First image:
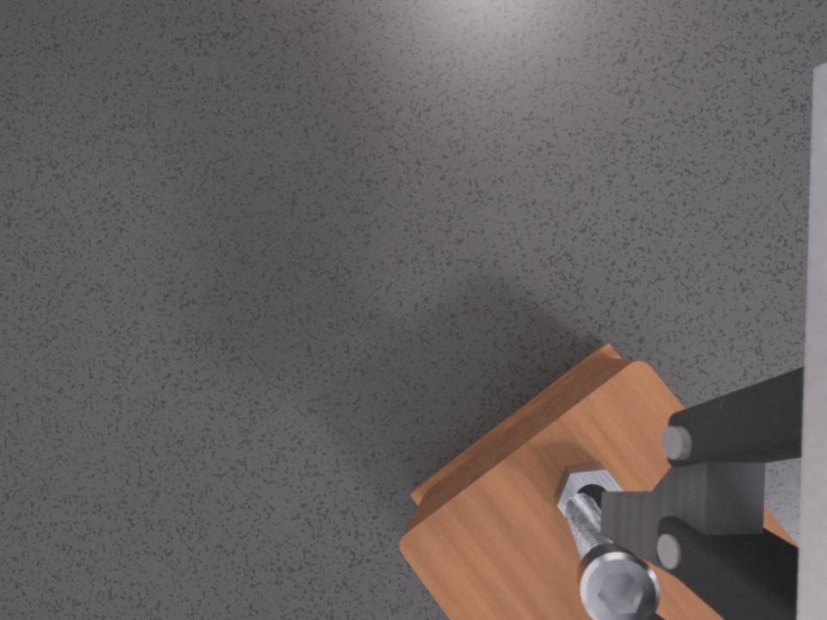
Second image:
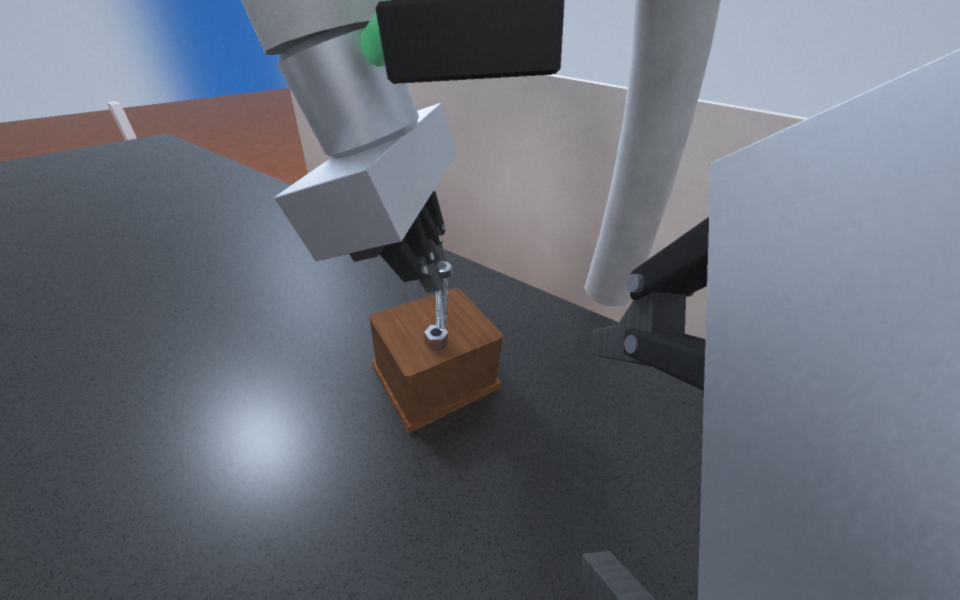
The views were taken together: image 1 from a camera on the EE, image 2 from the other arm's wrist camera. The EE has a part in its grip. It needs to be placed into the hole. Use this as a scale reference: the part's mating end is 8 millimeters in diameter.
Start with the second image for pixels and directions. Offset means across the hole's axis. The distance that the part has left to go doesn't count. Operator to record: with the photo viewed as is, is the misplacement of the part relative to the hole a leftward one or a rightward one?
Rightward
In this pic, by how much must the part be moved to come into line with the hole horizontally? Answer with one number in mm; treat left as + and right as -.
+4 mm
